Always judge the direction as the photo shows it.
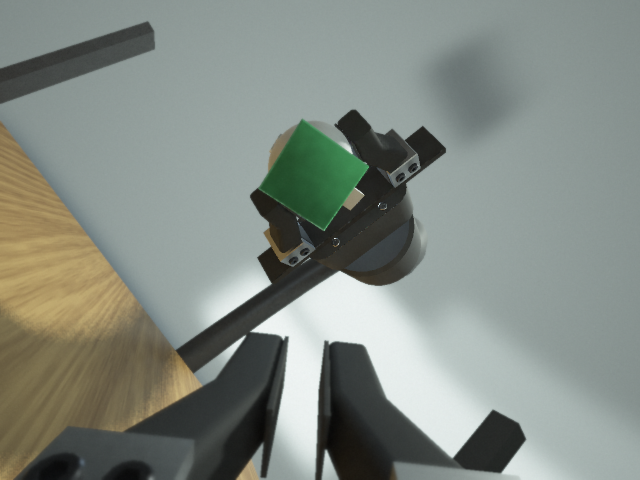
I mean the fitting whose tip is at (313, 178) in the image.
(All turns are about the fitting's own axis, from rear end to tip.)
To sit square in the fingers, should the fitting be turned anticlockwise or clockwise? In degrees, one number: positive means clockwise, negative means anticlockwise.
17

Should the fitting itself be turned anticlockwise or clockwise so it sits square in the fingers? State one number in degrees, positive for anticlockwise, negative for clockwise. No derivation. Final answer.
-17
